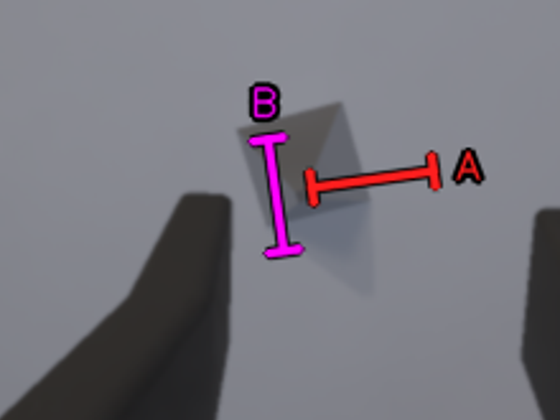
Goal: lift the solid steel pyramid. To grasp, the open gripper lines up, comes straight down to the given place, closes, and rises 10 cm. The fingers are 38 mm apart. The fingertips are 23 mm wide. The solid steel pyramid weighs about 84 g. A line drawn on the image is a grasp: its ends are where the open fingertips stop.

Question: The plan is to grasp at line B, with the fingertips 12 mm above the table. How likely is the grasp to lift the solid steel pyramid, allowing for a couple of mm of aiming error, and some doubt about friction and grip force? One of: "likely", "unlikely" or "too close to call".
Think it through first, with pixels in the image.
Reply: Open fingertips: [268, 139] and [283, 251]
Way in: clear.
The fingers overlap it by 11 mm from their tips.
They meet a corner or a slope.
That's too steep for friction to hold.
Answer: unlikely
